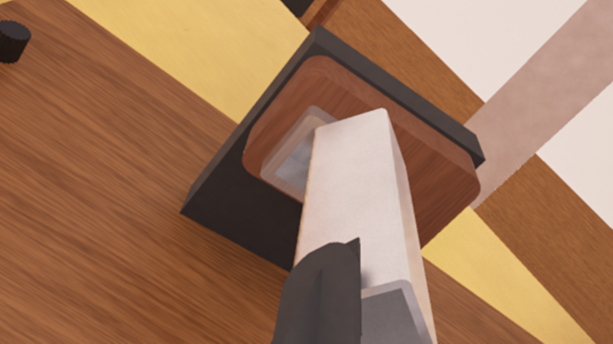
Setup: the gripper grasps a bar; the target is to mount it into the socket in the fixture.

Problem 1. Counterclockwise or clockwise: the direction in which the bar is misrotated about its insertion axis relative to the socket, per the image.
clockwise
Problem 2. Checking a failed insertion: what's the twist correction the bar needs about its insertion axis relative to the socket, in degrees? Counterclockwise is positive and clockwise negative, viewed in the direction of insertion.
34°
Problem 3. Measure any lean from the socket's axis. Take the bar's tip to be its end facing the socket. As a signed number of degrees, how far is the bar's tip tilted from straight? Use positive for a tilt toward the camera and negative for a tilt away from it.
-6°
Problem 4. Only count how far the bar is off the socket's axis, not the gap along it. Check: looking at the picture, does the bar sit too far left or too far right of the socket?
Too far right
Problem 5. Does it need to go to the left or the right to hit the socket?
left
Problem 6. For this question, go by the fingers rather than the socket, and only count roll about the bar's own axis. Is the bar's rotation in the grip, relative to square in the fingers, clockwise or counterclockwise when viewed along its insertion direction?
Clockwise
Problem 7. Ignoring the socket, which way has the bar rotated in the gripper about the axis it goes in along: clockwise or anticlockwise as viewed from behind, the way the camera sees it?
clockwise
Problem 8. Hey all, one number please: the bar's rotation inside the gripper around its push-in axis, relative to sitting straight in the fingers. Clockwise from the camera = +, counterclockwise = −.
14°
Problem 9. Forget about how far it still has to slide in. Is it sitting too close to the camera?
Yes
